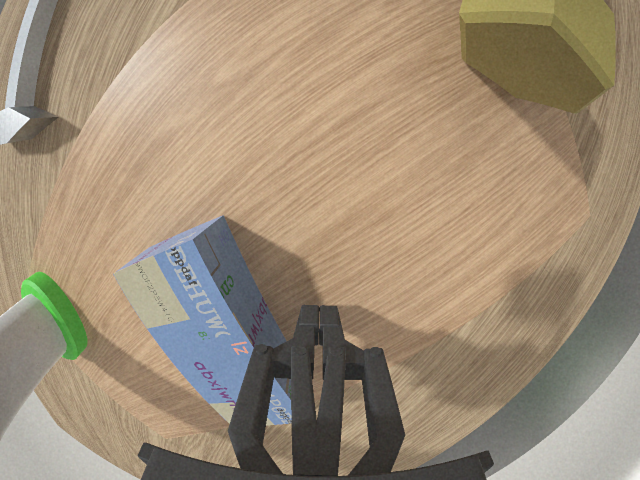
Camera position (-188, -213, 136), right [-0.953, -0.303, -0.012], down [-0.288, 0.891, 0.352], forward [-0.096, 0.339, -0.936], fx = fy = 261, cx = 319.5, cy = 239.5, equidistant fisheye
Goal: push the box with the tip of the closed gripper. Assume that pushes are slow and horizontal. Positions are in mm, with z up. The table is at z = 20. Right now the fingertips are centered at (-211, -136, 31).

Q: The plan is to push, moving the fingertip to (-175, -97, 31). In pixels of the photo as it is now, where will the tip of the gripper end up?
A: (239, 348)

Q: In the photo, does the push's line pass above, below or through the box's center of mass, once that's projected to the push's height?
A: Below it

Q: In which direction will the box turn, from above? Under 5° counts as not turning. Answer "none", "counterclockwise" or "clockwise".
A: clockwise

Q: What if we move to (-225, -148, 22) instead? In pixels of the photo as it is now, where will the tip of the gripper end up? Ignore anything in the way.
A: (352, 295)
